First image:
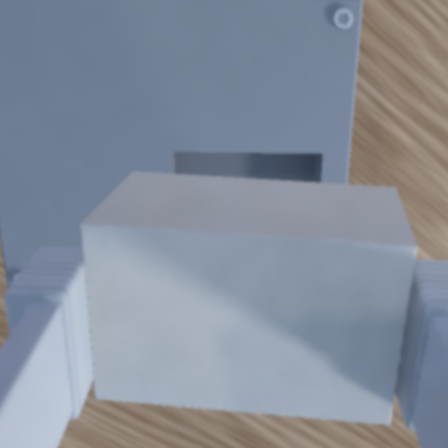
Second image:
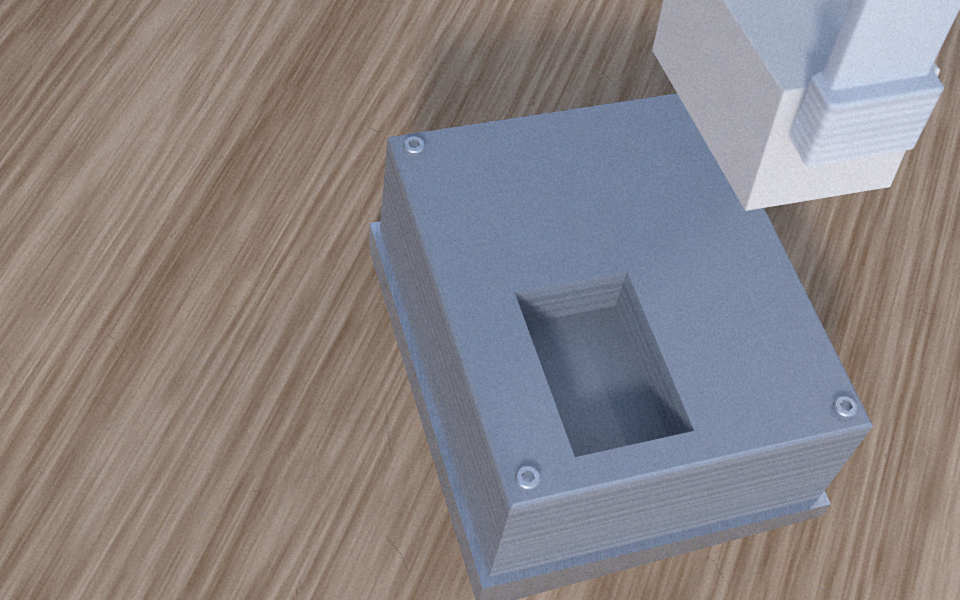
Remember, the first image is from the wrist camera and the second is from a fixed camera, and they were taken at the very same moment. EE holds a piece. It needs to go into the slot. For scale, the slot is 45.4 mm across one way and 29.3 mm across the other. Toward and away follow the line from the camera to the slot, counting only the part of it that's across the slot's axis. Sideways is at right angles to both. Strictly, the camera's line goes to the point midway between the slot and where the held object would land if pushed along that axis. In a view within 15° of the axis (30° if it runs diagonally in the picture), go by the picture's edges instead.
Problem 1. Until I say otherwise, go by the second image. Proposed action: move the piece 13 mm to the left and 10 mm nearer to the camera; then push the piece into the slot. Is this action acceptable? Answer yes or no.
No. Swing the piece's tail end 5 degrees to the right and 6 degrees nearer to the camera, pivoting on its leading end. Then make that move, and push it straight in.
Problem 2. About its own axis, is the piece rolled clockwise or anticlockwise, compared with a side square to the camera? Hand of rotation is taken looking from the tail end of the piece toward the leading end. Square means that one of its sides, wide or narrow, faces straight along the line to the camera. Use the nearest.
anticlockwise
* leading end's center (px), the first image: x=259, y=256
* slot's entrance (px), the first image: x=246, y=200
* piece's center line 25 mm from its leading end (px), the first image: x=243, y=323
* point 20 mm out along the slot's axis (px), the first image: x=247, y=222
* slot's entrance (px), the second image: x=602, y=360
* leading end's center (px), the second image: x=766, y=116
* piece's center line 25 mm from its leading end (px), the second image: x=800, y=6
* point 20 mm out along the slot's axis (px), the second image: x=619, y=313
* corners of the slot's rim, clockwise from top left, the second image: x=514, y=292, x=627, y=271, x=694, y=430, x=574, y=457
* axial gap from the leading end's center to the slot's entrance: 82 mm
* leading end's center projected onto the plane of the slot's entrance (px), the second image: x=665, y=348
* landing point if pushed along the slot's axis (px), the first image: x=247, y=147
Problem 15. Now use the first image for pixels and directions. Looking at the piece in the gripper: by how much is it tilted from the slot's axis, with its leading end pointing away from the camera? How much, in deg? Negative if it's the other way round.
1
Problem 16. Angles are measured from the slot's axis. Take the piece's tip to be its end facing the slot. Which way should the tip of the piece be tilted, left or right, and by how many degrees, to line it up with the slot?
Left, 7 degrees
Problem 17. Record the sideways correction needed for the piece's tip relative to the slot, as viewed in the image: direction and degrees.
Left, 7°
